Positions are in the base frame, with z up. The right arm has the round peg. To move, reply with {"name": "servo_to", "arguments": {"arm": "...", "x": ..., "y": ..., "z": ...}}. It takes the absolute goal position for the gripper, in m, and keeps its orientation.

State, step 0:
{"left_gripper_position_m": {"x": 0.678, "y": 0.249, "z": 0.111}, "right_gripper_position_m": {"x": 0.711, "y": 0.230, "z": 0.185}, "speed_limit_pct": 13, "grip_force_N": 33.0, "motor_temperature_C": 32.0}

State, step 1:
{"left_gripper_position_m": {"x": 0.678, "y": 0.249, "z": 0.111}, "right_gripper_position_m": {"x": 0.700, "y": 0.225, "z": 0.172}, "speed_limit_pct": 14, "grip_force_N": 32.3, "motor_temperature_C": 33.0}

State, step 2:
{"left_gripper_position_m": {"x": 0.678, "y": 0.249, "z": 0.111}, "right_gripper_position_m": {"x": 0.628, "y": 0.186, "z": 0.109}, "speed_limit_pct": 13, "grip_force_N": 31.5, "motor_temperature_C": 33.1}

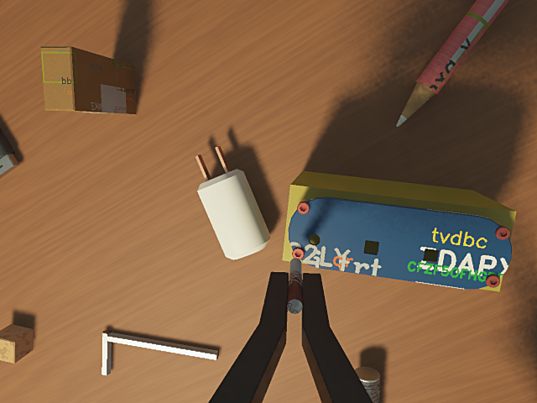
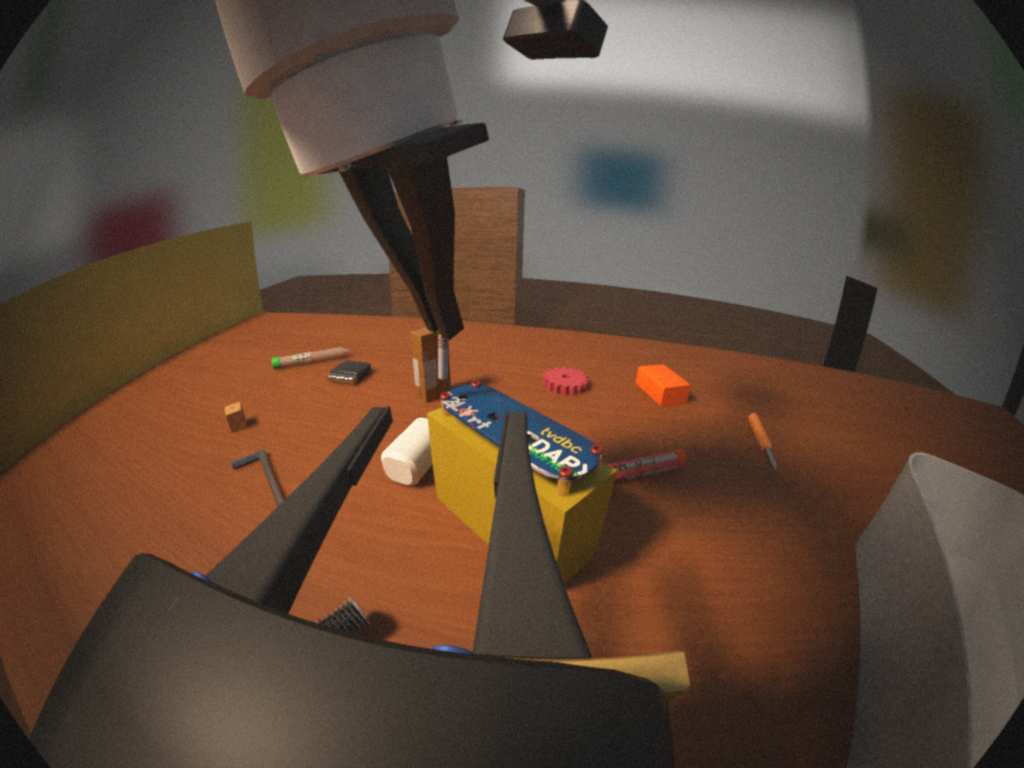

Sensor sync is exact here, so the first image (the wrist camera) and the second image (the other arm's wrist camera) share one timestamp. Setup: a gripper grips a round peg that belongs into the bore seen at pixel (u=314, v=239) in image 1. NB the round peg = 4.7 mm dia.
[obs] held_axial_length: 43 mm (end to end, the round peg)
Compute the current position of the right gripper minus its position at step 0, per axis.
{"x": -0.083, "y": -0.044, "z": -0.076}
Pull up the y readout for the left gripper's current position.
0.249
